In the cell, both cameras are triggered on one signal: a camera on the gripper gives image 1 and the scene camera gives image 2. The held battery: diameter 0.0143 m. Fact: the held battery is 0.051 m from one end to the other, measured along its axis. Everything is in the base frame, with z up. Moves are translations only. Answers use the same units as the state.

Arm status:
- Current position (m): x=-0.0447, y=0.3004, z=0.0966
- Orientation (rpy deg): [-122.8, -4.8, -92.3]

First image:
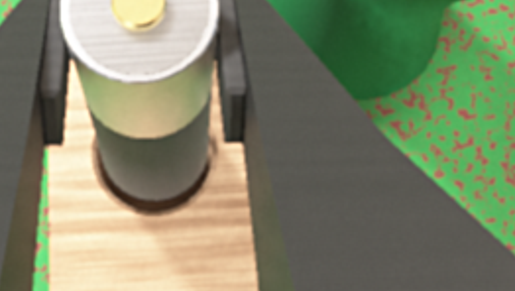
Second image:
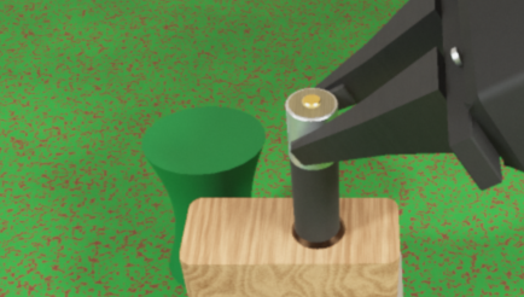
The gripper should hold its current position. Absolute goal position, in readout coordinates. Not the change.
x=-0.0447, y=0.3004, z=0.0966
